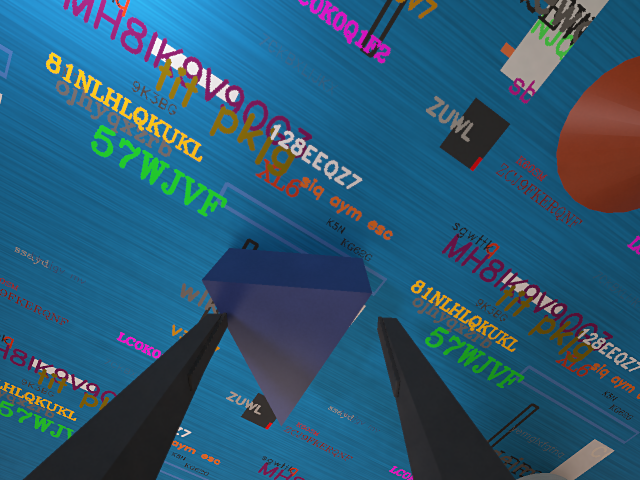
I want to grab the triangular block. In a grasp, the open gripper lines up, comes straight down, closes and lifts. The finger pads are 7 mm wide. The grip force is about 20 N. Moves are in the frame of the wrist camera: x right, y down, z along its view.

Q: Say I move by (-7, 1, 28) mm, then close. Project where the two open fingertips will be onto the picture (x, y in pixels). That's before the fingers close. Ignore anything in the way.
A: (231, 306) and (355, 309)

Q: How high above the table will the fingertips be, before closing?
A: 15 mm

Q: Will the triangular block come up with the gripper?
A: Yes

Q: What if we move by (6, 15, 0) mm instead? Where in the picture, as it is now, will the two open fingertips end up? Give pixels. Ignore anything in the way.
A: (240, 352) and (390, 356)

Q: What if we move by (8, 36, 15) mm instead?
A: (251, 381) and (386, 385)
